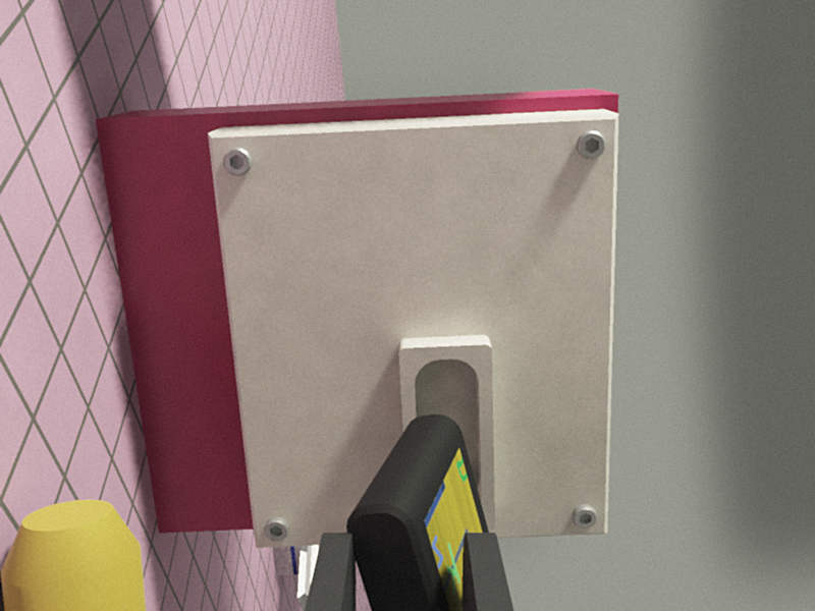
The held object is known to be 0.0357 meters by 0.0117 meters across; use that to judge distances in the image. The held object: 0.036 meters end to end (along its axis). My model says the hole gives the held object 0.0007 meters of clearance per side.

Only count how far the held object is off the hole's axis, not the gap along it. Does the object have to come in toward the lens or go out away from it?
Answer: in

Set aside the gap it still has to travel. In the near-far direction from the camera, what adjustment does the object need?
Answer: Move it nearer the camera.

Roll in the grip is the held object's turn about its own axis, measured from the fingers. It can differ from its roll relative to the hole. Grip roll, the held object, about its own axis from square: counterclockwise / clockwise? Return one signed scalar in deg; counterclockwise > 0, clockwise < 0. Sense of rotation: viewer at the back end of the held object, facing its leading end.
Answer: +16

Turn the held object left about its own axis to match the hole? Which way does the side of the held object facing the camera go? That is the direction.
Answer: No

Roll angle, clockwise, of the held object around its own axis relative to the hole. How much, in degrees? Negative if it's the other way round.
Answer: -13

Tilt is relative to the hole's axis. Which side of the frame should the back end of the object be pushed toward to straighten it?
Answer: Right

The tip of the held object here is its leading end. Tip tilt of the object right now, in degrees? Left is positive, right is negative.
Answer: -16°
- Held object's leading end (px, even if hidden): (451, 494)
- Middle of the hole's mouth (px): (448, 442)
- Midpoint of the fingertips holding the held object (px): (409, 568)
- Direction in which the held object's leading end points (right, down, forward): [0.27, -0.29, 0.92]
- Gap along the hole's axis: 10 mm
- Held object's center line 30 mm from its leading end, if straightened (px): (460, 587)
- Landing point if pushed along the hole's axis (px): (449, 470)
